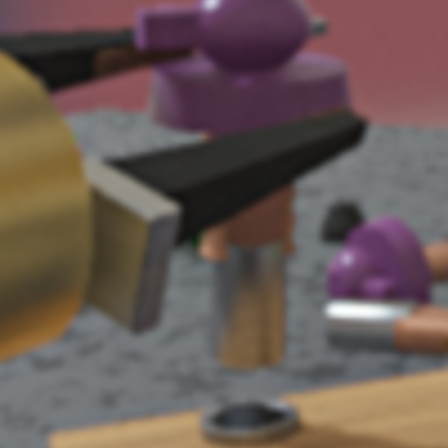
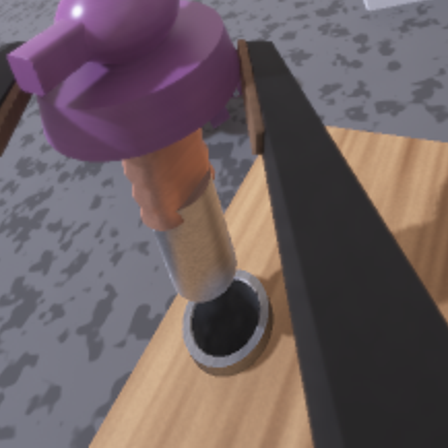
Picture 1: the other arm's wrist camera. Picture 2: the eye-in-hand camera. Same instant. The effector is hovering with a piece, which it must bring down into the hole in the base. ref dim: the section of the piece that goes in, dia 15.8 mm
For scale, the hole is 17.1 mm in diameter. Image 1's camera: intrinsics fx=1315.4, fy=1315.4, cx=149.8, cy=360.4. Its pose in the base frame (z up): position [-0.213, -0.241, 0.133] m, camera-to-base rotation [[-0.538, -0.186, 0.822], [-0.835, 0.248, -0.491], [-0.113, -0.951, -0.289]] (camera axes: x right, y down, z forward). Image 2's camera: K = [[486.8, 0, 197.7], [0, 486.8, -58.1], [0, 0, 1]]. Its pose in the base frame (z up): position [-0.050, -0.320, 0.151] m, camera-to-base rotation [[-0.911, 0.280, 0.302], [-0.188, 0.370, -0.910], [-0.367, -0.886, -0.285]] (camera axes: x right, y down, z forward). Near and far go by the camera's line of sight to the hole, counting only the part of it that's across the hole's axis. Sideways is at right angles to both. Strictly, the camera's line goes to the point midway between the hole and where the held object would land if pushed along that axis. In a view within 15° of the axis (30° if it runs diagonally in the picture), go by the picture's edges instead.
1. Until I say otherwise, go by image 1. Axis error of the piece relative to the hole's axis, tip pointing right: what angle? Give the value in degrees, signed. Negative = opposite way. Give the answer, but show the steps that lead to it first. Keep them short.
Tip at (248, 356)
50 mm back along its center line: (249, 120)
If it were straight, that would be at (225, 118)
The difference has a component of 23.2 px right
At about 5.05 px/mm, that's 23.2 / 5.05 = 4.6 mm
Its top leans asin(4.6 / 50) = 5° that way, so its tip points left
So: -5
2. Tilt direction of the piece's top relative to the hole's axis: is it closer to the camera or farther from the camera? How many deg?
5° closer
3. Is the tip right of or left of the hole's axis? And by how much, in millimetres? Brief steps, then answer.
Tip at (248, 356), hole at (248, 415)
Gap along the axis ≈ 12.9 mm
Pushed straight in, it lands at (254, 413)
Its miss has a component of 5.3 px right
Scale that way ≈ 4.69 px/mm
Offset = 5.3 / 4.69 = 1.1 mm
So: 1.1 mm right
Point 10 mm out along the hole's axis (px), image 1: (244, 371)
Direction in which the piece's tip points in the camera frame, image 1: [0.02, 0.93, 0.37]
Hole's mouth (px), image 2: (224, 313)
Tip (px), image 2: (204, 269)
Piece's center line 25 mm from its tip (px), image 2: (176, 186)
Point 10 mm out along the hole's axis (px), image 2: (209, 285)
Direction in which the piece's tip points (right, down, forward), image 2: [0.25, 0.92, 0.30]
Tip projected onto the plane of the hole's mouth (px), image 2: (224, 306)
